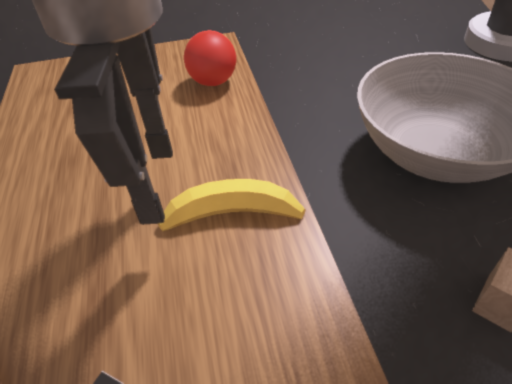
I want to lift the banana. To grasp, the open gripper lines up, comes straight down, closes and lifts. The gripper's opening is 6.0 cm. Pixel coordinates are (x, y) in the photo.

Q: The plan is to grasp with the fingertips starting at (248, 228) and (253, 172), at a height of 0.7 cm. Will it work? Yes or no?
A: Yes

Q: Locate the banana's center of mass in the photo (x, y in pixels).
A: (230, 200)
